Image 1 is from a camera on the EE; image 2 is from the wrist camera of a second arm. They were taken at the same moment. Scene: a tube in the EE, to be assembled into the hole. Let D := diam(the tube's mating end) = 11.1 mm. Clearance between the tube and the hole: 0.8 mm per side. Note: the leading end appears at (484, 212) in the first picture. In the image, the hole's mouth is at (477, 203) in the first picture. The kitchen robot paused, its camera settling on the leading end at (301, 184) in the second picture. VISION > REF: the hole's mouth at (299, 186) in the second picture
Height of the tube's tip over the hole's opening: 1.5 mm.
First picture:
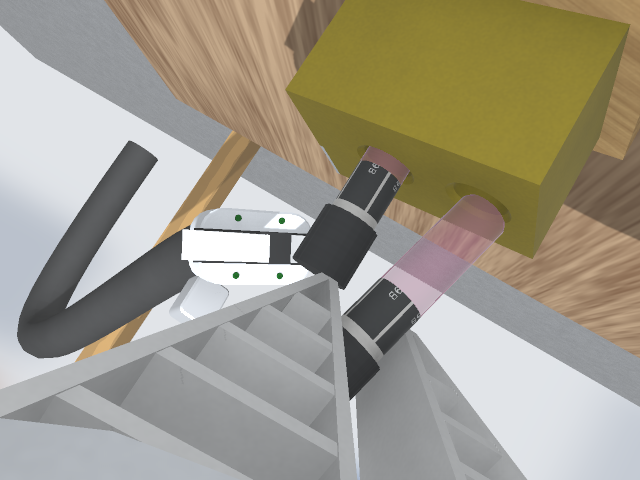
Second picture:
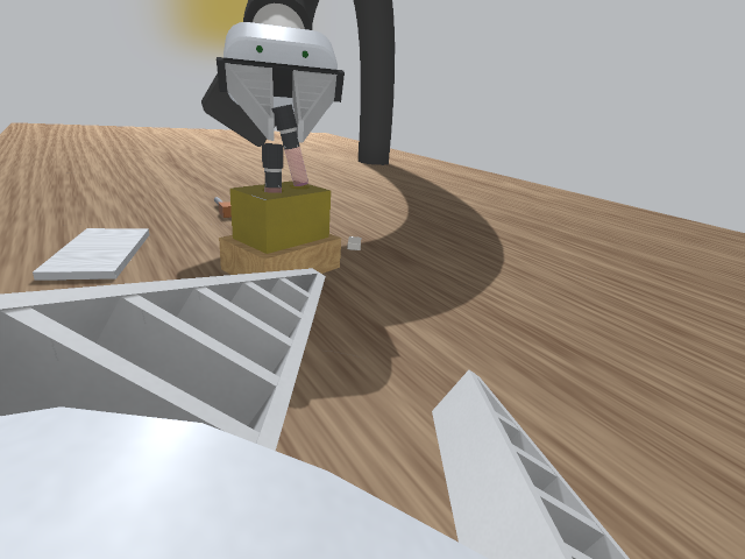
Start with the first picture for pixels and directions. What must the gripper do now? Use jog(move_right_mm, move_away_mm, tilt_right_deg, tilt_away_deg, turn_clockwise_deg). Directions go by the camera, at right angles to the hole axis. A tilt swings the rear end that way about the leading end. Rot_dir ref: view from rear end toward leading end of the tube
jog(-2.3, 1.1, 14, 7, 0)
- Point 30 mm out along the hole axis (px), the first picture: (407, 324)
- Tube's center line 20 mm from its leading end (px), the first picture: (420, 277)
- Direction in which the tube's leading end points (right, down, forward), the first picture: [0.71, -0.67, 0.21]
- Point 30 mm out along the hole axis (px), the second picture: (300, 143)
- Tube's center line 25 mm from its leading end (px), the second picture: (292, 149)
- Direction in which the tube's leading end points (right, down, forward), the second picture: [0.18, 0.88, 0.44]
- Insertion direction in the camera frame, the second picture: [-0.08, 0.91, 0.41]
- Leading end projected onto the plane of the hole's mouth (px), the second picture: (301, 186)
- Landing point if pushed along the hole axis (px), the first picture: (488, 206)
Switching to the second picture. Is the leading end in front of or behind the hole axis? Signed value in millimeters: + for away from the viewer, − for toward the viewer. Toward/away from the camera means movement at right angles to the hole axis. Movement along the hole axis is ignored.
+2.0
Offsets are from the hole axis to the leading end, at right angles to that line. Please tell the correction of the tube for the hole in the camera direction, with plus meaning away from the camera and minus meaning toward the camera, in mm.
-2.0 mm
